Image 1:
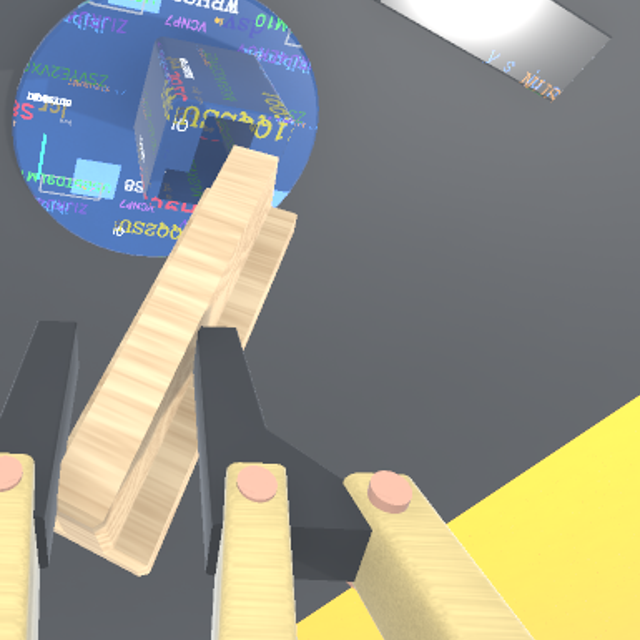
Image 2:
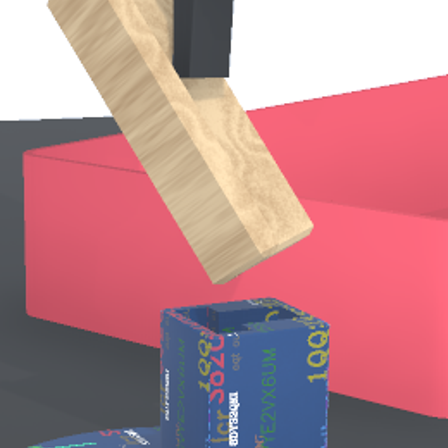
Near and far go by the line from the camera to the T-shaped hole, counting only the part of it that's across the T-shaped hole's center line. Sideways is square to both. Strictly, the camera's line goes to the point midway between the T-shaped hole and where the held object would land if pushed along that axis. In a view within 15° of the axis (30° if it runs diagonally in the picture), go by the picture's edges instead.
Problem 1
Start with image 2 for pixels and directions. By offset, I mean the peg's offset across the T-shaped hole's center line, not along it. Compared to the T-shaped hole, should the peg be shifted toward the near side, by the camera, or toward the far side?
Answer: Toward the far side, 1.4 mm.
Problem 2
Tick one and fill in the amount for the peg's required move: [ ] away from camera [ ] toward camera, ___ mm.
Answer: Away from camera, 1.4 mm
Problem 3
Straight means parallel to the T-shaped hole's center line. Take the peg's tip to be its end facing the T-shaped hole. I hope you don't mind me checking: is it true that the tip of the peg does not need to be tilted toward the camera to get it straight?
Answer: Yes
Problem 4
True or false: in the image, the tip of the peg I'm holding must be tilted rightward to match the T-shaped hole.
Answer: False
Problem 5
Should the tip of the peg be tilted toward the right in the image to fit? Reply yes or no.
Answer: no
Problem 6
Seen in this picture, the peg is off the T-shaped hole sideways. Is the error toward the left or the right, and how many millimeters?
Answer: Toward the right, 5.9 mm
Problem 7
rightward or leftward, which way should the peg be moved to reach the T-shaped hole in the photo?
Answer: leftward
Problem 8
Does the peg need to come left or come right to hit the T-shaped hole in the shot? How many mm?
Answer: Left, 5.9 mm
